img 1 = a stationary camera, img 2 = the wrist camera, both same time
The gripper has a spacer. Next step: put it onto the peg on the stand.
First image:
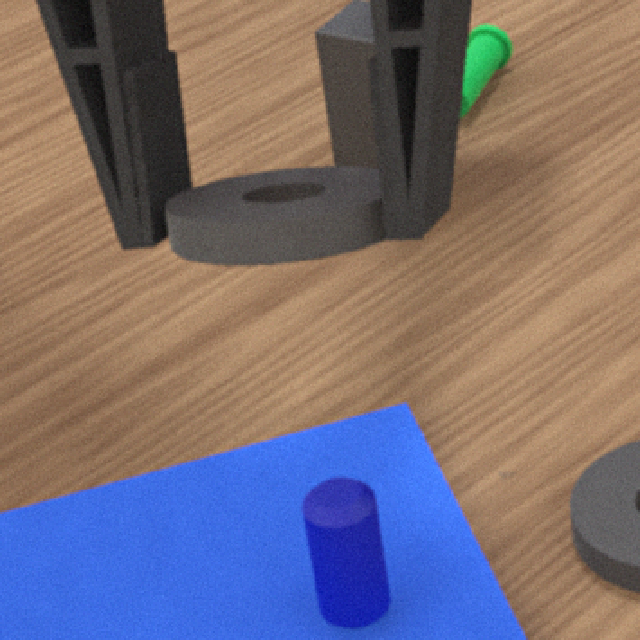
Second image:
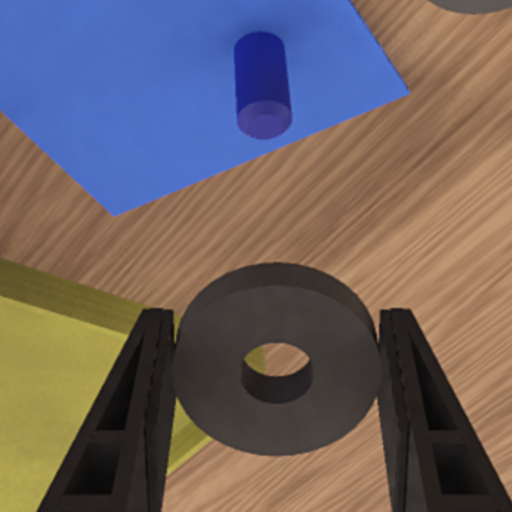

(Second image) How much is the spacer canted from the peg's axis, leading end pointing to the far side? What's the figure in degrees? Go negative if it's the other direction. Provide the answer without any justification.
+19
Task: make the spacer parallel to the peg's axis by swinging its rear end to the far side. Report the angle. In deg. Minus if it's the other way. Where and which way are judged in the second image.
+19
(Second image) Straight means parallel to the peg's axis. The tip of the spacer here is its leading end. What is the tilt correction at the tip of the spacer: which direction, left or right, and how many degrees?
Left, 3°
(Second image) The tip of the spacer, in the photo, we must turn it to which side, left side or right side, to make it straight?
left
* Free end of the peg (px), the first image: [337, 492]
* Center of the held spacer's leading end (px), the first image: [289, 234]
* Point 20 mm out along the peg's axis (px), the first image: [320, 390]
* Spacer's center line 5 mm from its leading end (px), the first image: [285, 200]
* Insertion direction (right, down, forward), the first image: [0.08, 0.84, 0.54]
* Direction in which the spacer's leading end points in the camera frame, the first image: [0.09, 0.97, 0.23]
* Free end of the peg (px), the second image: [265, 127]
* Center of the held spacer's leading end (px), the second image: [276, 346]
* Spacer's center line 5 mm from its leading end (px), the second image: [276, 368]
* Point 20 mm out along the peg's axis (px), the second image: [271, 206]
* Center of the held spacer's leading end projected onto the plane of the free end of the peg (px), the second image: [261, 129]
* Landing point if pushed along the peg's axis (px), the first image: [331, 494]
